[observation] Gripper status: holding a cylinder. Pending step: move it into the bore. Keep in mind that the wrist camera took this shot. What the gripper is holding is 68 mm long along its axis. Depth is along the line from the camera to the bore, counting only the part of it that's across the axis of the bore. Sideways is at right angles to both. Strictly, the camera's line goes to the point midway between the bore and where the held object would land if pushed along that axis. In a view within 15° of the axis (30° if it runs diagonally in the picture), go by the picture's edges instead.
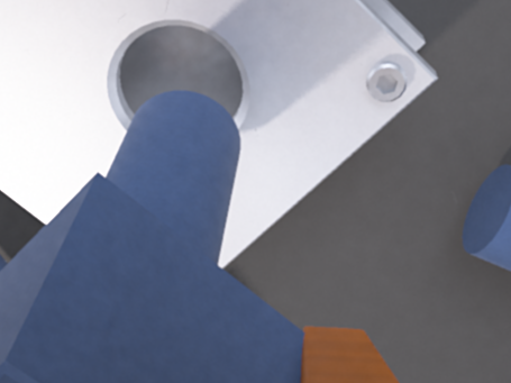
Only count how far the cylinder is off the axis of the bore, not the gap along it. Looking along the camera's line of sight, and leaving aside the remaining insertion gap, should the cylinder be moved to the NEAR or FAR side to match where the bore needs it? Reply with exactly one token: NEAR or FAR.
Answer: NEAR
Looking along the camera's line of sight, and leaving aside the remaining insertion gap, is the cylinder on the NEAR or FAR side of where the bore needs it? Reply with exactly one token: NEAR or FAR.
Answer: FAR
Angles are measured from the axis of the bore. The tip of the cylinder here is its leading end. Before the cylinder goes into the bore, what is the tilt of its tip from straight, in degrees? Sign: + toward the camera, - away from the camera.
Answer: +3°
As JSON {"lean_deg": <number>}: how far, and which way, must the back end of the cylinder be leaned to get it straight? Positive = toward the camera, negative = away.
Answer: {"lean_deg": 3}
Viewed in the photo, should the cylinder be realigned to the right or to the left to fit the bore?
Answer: Left
